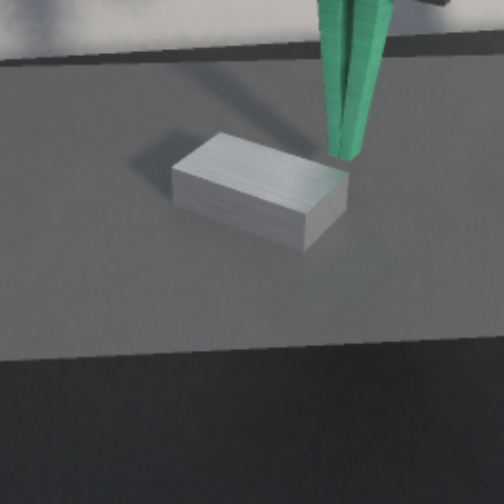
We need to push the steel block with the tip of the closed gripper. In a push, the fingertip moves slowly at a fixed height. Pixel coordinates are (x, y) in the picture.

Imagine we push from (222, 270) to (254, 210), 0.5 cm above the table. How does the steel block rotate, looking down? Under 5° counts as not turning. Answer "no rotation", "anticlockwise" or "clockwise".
no rotation
